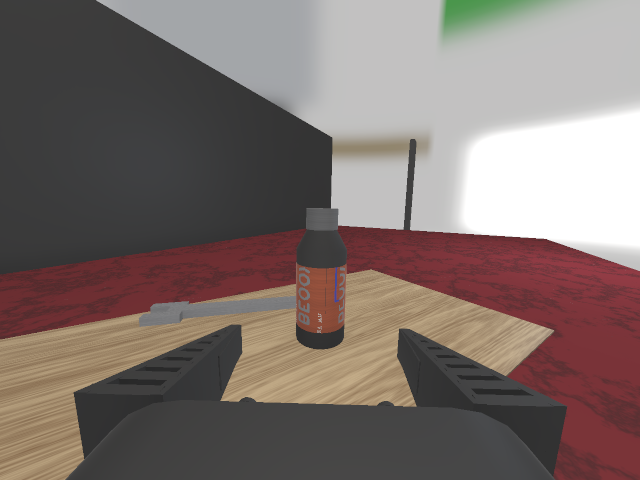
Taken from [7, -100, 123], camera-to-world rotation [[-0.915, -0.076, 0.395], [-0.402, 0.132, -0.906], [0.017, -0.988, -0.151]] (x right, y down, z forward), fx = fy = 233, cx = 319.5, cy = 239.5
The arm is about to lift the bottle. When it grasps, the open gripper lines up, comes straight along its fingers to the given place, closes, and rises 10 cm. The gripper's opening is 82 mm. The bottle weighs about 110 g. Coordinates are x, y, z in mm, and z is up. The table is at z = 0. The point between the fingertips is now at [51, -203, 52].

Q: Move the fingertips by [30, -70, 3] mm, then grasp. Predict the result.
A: It slips out as the fingers close.

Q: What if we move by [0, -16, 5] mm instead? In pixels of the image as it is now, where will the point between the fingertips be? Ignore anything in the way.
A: [330, 319]

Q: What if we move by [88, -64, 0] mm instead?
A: [260, 280]
